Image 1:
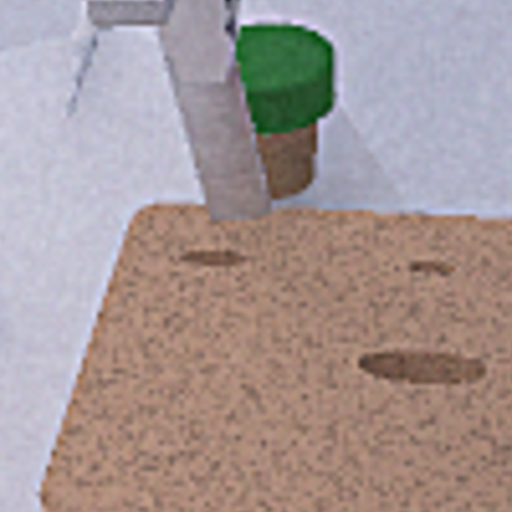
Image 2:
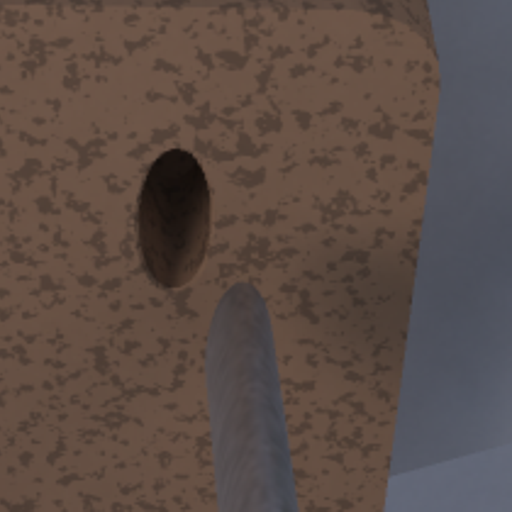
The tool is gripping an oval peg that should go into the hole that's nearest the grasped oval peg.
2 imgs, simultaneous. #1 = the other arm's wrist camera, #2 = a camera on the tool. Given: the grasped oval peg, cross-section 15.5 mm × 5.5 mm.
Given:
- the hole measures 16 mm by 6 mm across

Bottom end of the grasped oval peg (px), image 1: (241, 214)
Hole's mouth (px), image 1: (214, 256)
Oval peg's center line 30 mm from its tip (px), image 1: (211, 102)
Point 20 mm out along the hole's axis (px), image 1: (207, 186)
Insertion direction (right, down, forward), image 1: [0.08, 0.73, 0.68]
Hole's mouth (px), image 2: (174, 223)
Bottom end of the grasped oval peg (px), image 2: (239, 357)
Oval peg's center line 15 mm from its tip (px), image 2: (255, 495)
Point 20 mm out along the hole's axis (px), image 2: (175, 422)
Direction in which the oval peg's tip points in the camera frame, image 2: [-0.04, -0.41, 0.91]
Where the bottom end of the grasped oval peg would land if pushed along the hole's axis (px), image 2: (235, 276)
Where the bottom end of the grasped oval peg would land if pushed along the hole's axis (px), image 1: (244, 244)
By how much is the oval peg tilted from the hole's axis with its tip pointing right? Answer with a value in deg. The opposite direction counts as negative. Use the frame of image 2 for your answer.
-3
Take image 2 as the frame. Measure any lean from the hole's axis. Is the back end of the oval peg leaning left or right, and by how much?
Right, 3°
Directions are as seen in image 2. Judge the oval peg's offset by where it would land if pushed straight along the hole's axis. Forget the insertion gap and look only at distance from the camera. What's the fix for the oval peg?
Move it toward the camera.
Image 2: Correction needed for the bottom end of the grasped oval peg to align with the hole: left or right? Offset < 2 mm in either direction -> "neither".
Left
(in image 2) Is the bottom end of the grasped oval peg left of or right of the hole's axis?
Right
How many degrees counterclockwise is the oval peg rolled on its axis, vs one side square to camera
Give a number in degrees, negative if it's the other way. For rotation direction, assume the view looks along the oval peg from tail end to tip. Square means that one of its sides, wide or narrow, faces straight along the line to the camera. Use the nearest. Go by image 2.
-7
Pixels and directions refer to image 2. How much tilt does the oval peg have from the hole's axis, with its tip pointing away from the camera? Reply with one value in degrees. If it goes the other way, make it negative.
9
